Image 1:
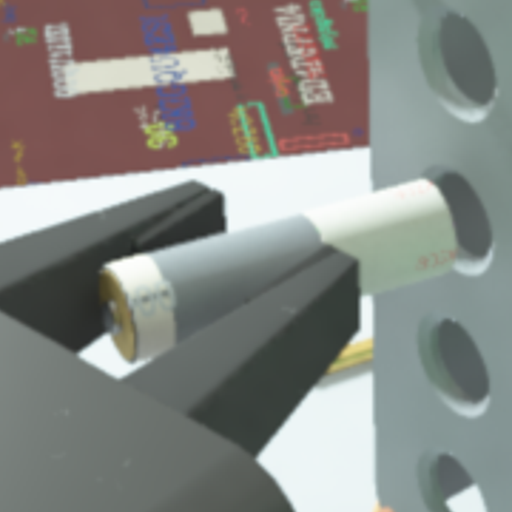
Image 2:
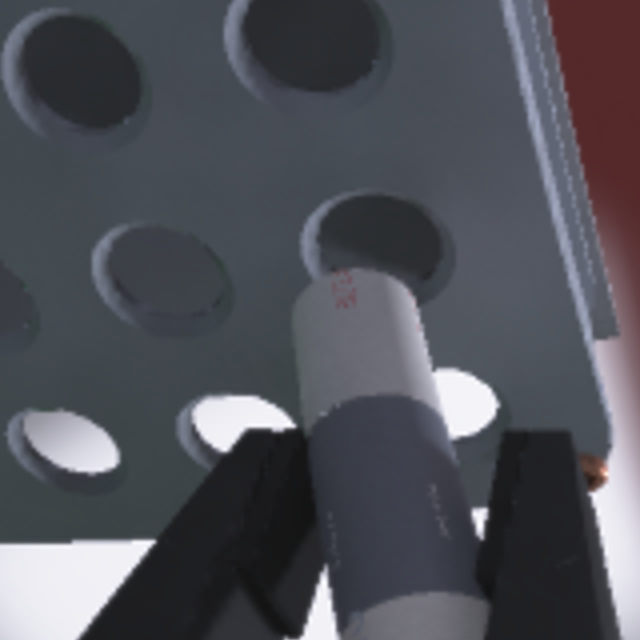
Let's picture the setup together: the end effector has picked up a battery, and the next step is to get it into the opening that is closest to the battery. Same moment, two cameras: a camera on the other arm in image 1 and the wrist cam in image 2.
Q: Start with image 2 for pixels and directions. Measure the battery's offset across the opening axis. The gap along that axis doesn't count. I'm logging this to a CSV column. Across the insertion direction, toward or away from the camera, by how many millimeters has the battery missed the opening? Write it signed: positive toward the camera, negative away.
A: -4.4
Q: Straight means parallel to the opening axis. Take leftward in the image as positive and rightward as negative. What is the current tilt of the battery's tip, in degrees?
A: 11.0°
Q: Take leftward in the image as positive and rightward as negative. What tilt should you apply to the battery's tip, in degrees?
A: -11.0°
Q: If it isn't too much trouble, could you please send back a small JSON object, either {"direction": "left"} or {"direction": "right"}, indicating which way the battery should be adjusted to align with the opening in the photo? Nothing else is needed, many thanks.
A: {"direction": "right"}
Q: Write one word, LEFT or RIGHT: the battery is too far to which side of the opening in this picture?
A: LEFT
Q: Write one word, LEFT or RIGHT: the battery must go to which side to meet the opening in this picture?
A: RIGHT
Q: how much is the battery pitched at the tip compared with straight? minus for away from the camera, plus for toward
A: -3.3°
